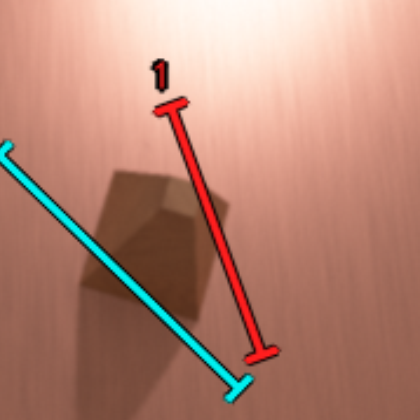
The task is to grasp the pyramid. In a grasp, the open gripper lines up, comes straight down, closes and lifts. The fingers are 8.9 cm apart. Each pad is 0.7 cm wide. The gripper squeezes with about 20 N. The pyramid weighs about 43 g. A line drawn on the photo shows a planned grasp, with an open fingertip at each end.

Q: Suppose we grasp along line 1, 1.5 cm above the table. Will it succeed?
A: No
